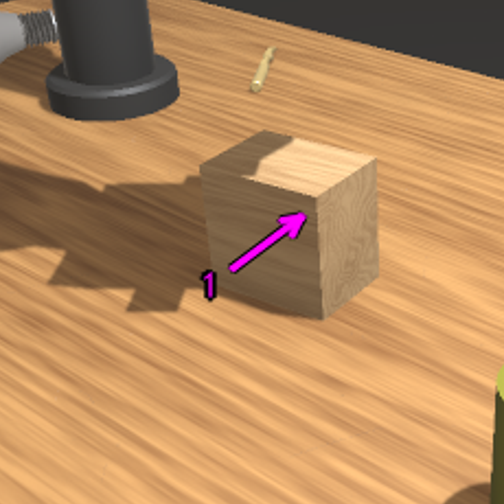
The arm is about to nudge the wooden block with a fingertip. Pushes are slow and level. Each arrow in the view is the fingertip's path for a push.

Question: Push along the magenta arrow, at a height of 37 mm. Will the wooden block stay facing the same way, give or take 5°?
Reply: No
